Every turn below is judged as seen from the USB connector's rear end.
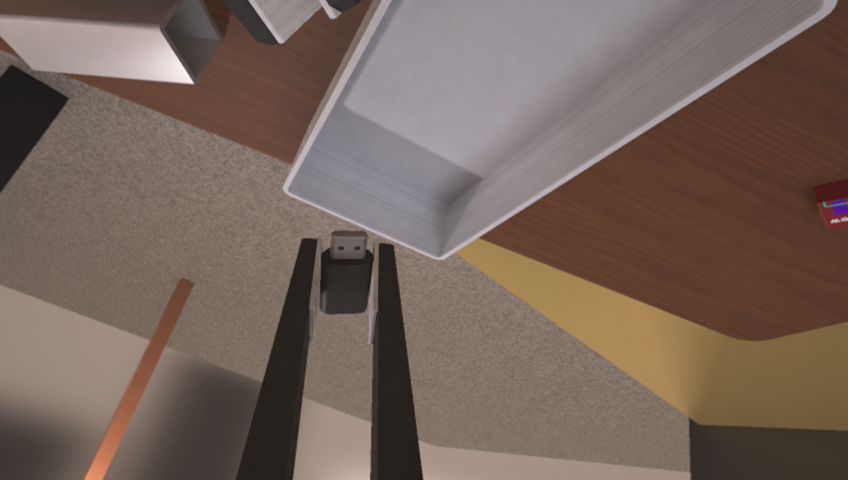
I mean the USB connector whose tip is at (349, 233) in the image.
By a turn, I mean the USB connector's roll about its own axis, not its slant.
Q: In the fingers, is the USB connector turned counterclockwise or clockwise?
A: clockwise
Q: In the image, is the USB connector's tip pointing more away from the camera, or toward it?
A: toward
